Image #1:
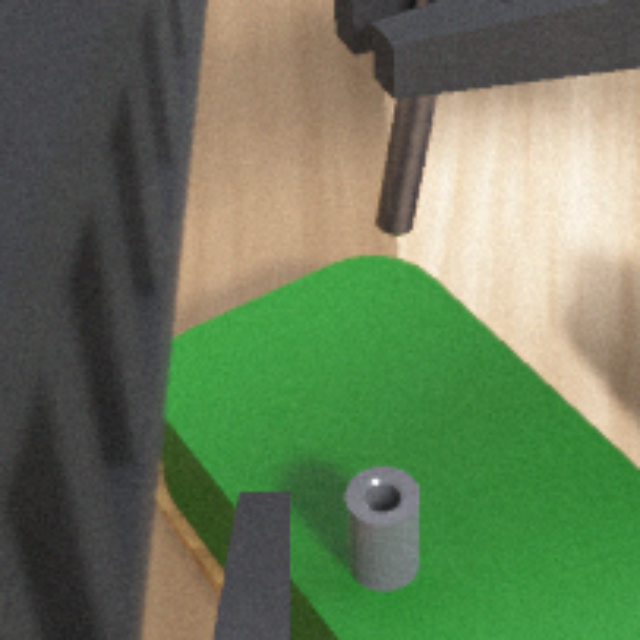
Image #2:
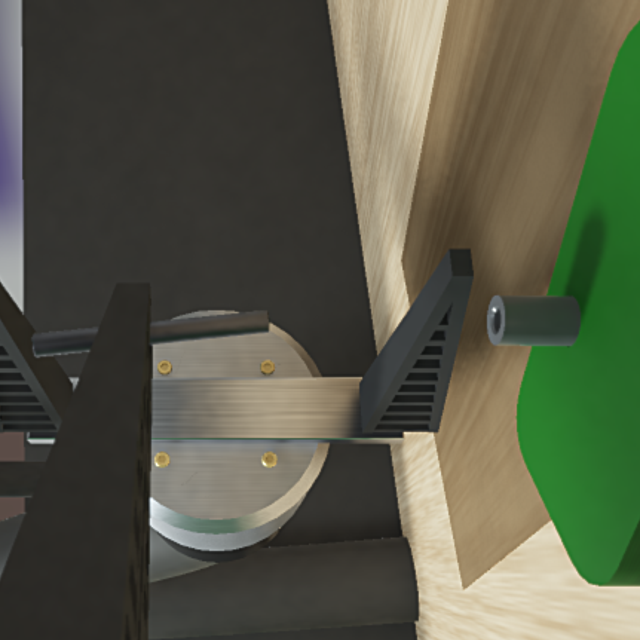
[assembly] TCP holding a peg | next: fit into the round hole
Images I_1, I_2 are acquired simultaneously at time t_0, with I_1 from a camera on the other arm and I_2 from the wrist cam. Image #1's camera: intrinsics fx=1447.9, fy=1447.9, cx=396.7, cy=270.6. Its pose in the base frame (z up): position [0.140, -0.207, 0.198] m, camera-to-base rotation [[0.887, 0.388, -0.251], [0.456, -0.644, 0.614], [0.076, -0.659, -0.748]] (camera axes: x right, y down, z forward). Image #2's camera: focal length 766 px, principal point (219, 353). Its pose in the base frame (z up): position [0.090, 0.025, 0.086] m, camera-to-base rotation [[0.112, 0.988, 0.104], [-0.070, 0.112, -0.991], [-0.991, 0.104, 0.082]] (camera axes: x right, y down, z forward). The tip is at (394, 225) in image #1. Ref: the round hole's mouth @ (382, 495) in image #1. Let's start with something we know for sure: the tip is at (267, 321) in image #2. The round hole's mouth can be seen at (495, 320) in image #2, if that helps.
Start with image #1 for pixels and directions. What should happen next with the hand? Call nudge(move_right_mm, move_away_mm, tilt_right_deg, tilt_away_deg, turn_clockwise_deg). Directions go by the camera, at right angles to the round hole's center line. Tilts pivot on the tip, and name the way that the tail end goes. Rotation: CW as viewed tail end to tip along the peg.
nudge(-1.7, -2.0, -9, -3, 0)
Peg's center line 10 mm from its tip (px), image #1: (408, 146)
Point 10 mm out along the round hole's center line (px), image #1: (381, 441)
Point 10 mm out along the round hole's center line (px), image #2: (440, 319)
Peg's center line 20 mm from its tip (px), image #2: (156, 332)
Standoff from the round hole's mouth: 41.6 mm
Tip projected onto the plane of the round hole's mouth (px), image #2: (500, 324)
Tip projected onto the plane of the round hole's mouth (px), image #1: (396, 482)

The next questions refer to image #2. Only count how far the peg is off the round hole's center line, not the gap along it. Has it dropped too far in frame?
Yes

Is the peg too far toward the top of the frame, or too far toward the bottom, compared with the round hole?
Too far toward the bottom
